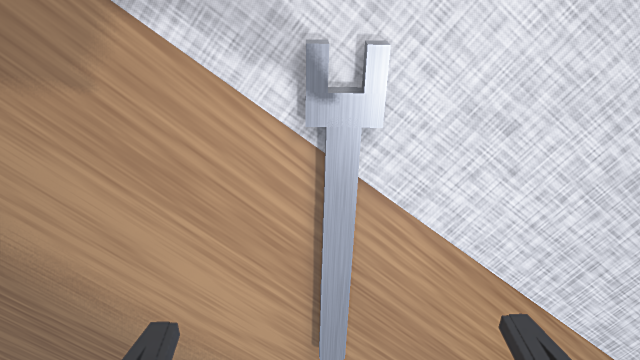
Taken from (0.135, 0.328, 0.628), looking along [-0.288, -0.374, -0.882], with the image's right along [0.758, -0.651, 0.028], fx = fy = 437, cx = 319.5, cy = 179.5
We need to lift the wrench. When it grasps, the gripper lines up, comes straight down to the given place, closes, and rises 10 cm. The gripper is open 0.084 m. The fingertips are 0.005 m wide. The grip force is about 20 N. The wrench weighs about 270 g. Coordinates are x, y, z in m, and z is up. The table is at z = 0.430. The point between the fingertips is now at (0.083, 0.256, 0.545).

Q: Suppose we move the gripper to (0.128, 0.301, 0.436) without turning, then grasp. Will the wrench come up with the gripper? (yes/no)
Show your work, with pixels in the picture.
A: Open fingertips: (233, 13) and (436, 12)
Their height above the table: 0.006 m
Way in: clear.
Between the pads: nothing. They close 0.009 m to the side of it.
Answer: no

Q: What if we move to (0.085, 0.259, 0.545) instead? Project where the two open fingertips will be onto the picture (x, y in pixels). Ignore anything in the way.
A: (174, 318) and (498, 311)

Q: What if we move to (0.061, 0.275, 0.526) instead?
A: (97, 281) and (379, 276)
